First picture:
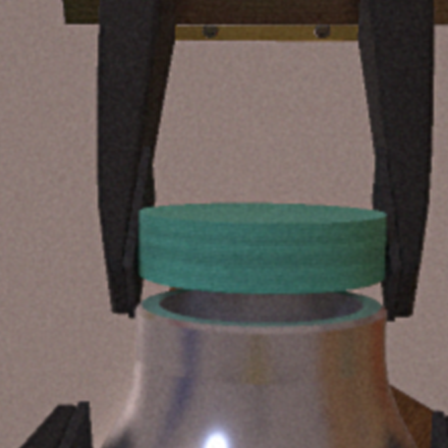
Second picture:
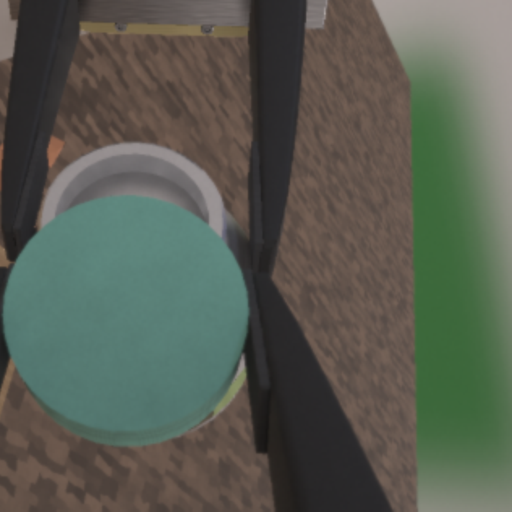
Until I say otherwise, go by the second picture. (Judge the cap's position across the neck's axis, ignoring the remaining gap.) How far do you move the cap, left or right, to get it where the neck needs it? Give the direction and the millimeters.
3.3 mm right
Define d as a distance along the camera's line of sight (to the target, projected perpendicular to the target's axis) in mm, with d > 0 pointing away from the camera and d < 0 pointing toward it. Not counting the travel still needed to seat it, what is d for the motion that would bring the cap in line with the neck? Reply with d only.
26.1
